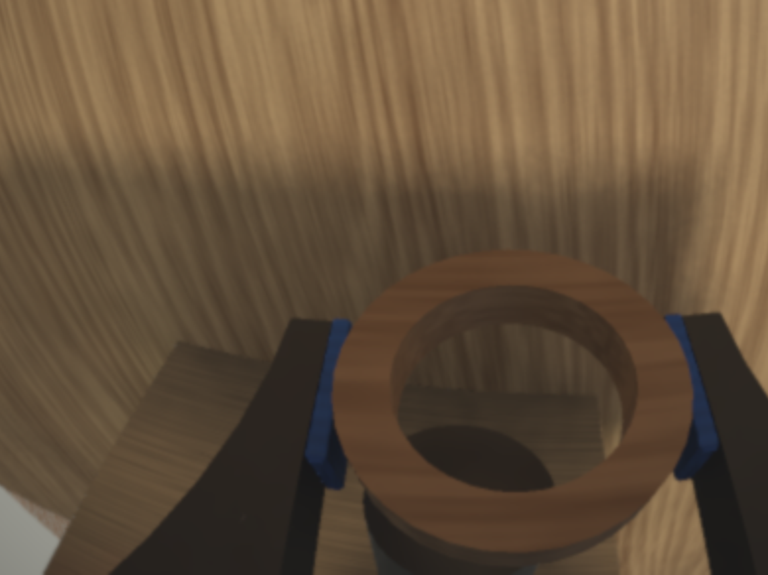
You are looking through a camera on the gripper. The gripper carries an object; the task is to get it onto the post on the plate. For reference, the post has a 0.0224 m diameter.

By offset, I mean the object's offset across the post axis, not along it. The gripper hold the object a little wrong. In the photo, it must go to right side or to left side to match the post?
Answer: Left side

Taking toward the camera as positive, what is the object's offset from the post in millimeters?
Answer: -5 mm

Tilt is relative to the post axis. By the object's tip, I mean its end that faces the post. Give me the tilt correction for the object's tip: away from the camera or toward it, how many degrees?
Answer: Toward the camera, 10°

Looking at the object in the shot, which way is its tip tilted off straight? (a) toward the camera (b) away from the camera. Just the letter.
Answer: b

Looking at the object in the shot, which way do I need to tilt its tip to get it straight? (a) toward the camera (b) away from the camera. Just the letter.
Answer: a

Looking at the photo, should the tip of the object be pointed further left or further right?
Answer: It should be pointed further left.

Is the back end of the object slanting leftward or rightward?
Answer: It slants leftward.
